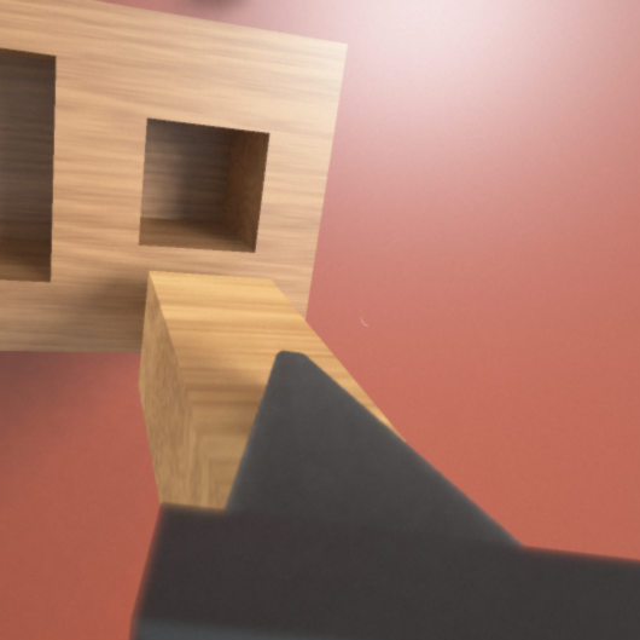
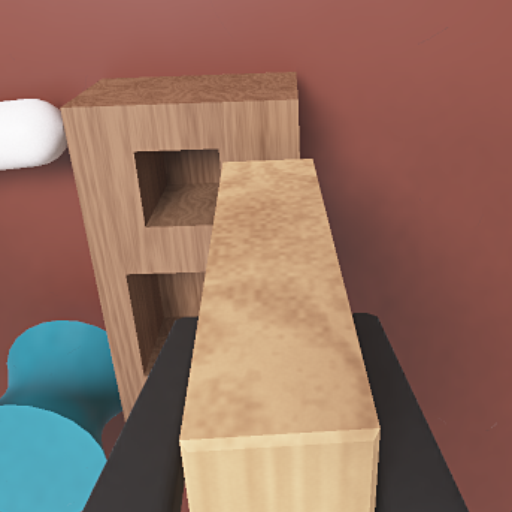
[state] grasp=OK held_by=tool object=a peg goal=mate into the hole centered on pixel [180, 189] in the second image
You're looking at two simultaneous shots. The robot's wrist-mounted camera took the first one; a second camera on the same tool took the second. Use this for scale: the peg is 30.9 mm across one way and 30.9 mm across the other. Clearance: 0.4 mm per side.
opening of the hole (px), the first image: [204, 189]
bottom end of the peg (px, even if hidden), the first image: [203, 330]
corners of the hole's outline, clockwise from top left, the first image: [146, 117], [270, 132], [255, 252], [138, 245]
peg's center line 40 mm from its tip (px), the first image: [236, 406]
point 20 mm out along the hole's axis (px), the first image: [220, 201]
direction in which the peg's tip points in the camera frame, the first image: [-0.25, -0.39, 0.89]
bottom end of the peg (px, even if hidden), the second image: [269, 199]
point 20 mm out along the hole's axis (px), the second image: [170, 212]
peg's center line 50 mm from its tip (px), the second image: [273, 280]
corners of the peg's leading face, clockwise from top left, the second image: [226, 164], [308, 160], [309, 232], [232, 235]
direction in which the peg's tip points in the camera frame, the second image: [-0.05, -0.40, 0.91]
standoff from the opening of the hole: 12.9 mm
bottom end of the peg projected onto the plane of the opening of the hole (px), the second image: [270, 184]
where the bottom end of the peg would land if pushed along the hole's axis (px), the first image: [194, 315]

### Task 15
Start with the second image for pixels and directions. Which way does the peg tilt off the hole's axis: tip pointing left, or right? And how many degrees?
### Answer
left, 3°

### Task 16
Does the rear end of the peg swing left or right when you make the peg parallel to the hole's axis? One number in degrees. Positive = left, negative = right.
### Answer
3

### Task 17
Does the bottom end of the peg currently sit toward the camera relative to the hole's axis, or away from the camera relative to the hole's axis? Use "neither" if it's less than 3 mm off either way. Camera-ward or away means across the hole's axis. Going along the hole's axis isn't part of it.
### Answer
toward

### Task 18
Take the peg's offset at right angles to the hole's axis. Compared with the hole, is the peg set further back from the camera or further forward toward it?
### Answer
Further forward

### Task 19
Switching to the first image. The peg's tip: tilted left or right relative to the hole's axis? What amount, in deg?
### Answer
right, 1°
